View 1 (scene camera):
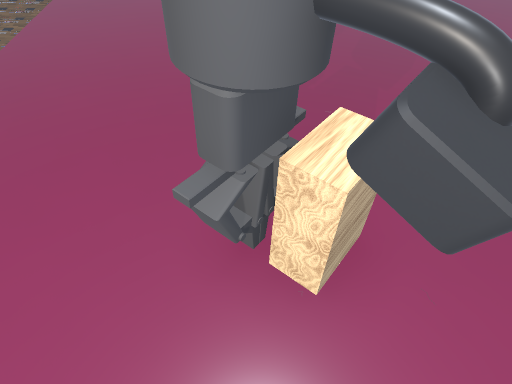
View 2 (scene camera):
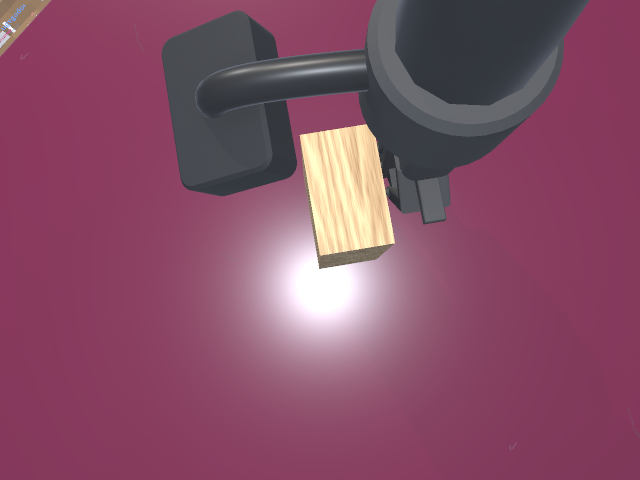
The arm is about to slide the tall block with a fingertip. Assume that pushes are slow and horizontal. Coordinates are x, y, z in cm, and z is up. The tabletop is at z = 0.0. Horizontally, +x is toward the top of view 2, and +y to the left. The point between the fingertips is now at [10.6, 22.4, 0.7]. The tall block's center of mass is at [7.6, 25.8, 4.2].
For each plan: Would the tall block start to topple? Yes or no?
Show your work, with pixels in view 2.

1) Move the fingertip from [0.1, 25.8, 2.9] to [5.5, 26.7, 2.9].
Center of mass: [342, 205]
Path: [341, 349] to [324, 247]
The push is 2.9 cm up, and the edge of the base is 3.0 cm past the center of mass.
Tipping takes table friction over about 1.0, and most tables have less.
Answer: No
